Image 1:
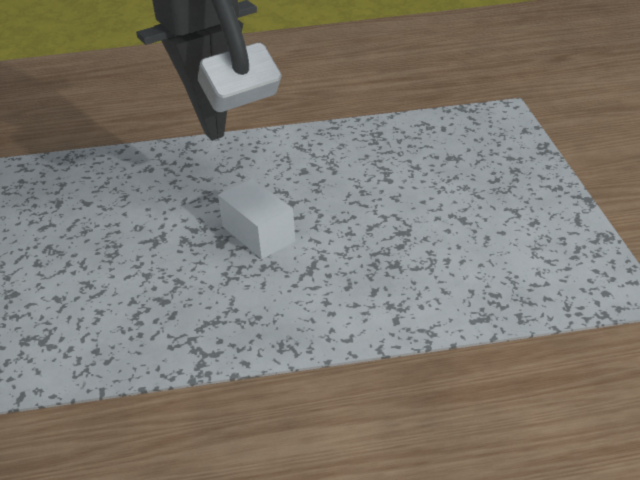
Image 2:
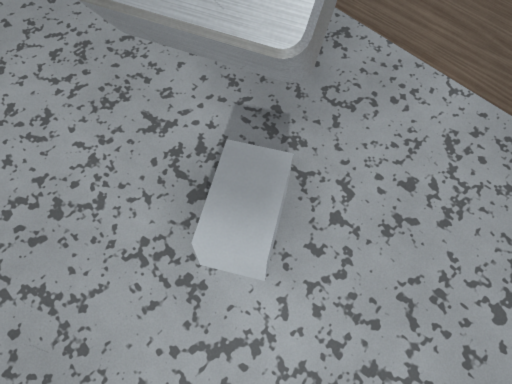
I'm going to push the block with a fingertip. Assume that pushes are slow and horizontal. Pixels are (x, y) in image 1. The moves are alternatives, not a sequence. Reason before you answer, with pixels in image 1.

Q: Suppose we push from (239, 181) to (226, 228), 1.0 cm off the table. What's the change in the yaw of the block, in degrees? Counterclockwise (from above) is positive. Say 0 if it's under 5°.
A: Center of mass: (256, 217)
Looking along the push, its line passes 2.8 cm right of the center of mass.
Pushing on the right turns it counterclockwise.
Answer: 27

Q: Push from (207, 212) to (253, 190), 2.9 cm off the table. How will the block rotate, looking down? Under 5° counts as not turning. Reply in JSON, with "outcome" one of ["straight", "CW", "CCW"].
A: Center of mass: (256, 217)
Looking along the push, its line passes 2.4 cm left of the center of mass.
Pushing on the left turns it clockwise.
Answer: {"outcome": "CW"}

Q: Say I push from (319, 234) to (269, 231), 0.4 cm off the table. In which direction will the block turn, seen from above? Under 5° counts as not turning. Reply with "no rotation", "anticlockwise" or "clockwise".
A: Center of mass: (256, 217)
The line of the push goes through the center of mass.
The fingertip meets that side 48° from head-on, so it slides along it, and the force ends up left of the center of mass.
That turns it clockwise.
Answer: clockwise
